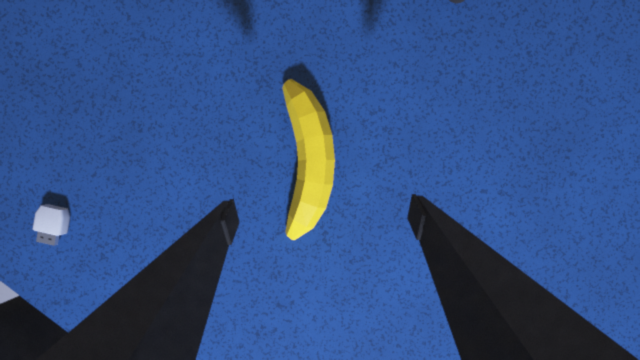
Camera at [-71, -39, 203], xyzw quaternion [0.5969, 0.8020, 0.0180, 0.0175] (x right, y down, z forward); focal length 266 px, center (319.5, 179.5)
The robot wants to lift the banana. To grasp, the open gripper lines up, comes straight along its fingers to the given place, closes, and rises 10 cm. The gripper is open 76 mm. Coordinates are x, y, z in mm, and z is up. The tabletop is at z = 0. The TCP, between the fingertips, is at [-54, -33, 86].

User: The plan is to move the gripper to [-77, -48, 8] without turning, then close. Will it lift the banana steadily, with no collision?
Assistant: Yes
